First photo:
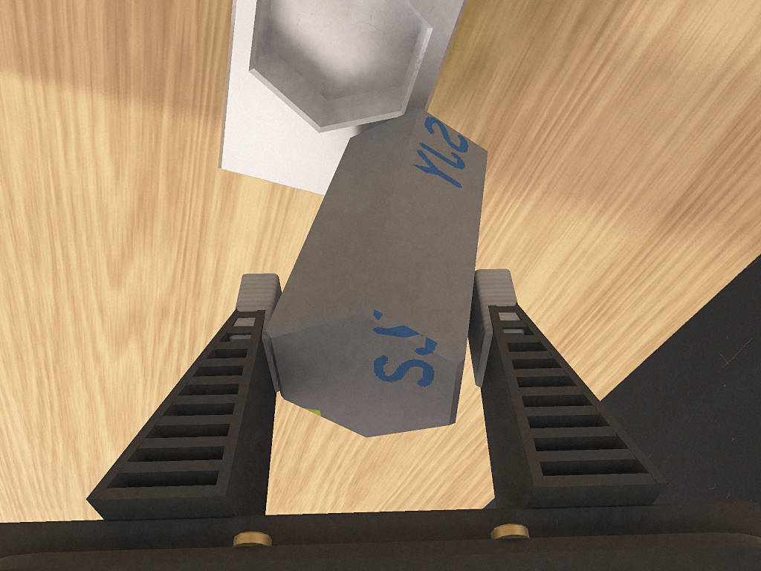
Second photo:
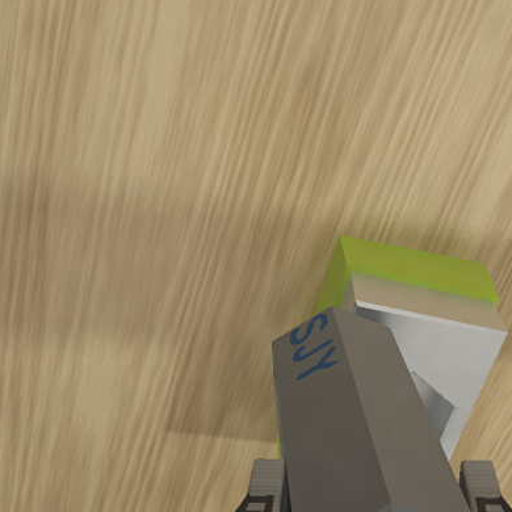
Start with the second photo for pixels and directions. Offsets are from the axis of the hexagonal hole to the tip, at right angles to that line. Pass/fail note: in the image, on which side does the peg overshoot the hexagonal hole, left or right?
Left

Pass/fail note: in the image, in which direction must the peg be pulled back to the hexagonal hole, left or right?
Right

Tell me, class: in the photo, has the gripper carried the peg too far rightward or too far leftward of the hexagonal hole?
It has carried it too far leftward.

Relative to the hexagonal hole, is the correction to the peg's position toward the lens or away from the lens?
Away from the lens

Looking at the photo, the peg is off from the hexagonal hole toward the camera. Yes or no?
Yes

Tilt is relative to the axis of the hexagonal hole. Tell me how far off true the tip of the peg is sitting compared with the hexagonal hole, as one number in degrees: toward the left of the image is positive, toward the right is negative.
7.4°

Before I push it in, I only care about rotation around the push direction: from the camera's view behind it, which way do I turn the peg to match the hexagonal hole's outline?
Clockwise

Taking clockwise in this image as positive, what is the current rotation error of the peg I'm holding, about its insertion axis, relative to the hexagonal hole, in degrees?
-15.9°
